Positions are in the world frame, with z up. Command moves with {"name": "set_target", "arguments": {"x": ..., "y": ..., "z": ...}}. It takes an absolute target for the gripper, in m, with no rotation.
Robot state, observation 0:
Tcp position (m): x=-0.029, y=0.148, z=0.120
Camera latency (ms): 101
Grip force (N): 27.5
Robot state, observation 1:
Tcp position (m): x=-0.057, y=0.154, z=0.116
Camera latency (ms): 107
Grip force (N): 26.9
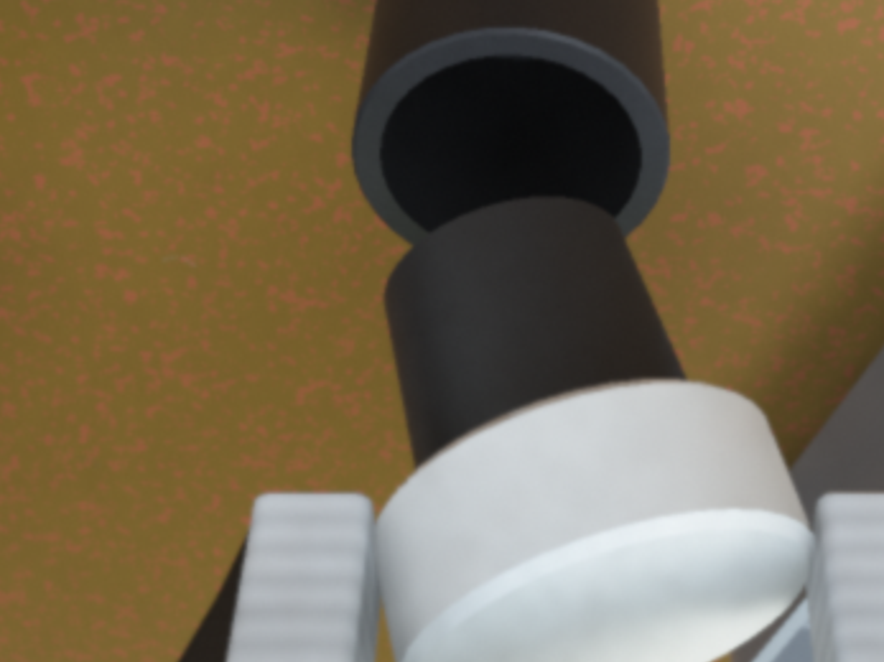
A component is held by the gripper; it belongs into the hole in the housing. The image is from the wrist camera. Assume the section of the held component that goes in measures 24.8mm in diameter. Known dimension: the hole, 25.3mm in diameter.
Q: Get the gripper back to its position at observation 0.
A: {"name": "set_target", "arguments": {"x": -0.029, "y": 0.148, "z": 0.120}}
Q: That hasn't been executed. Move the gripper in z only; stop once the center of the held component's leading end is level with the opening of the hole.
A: {"name": "set_target", "arguments": {"x": -0.057, "y": 0.154, "z": 0.106}}
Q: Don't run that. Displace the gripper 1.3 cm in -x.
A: {"name": "set_target", "arguments": {"x": -0.070, "y": 0.154, "z": 0.116}}
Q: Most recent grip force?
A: 26.9 N
